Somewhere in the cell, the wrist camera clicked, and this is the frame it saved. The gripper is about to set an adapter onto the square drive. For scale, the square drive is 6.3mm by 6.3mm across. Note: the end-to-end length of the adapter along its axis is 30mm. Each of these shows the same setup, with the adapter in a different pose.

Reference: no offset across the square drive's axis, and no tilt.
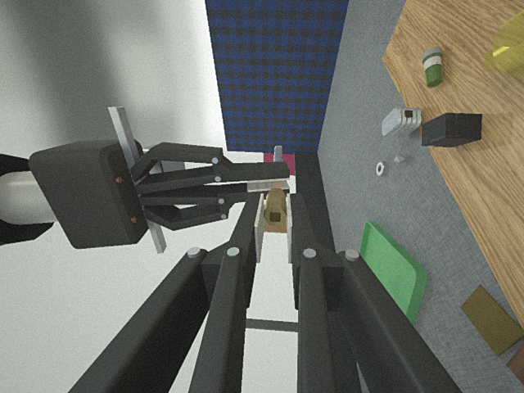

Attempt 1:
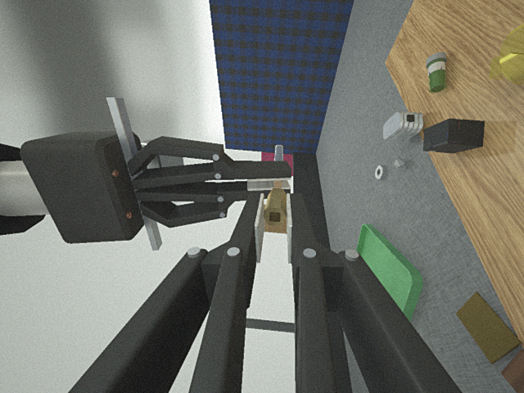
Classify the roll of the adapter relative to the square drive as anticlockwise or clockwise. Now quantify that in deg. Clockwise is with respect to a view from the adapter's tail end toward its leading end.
2.3° anticlockwise
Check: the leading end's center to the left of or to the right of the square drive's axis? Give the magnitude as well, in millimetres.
0.2 mm right
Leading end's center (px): (277, 196)
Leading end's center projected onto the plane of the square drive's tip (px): (277, 188)
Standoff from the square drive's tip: 15.0 mm
